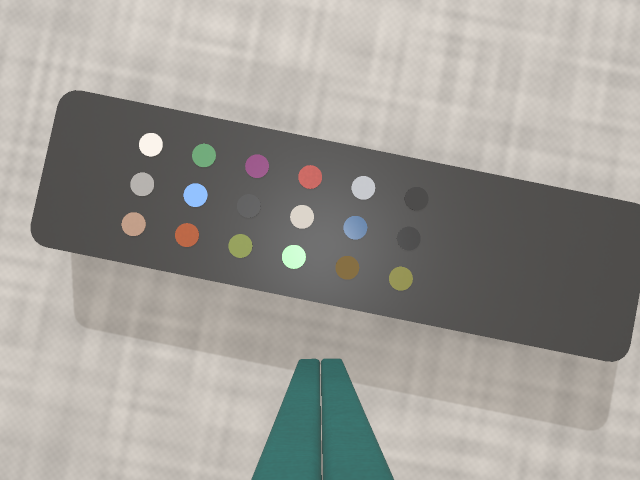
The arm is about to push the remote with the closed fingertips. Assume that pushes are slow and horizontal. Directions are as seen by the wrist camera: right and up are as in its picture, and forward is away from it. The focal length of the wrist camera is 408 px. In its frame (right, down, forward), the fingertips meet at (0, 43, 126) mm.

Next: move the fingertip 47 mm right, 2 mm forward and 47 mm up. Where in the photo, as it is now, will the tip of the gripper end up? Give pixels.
(470, 226)

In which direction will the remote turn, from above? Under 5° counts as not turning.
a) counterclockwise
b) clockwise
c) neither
a

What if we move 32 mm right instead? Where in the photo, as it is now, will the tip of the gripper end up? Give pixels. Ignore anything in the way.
(425, 379)

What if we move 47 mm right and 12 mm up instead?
(472, 340)
